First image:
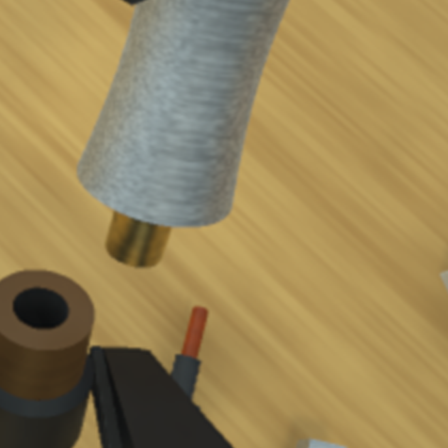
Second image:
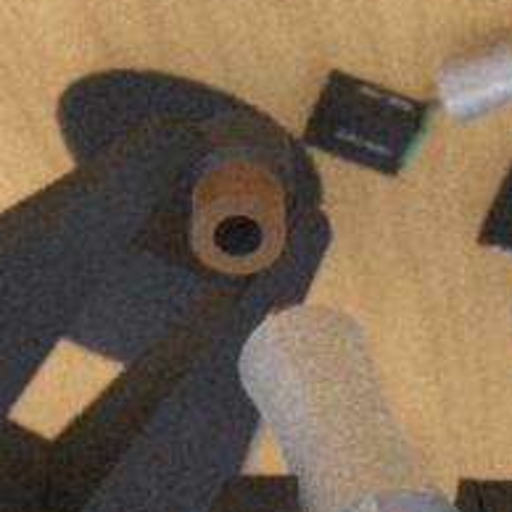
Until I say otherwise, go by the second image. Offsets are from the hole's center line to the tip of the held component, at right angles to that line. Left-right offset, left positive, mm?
-7 mm
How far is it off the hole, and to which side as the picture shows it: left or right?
7 mm to the right
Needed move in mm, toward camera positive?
7 mm
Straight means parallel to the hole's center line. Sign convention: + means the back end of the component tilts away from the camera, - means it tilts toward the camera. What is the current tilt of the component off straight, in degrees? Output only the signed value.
-5
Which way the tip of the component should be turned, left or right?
It should be turned to the right.
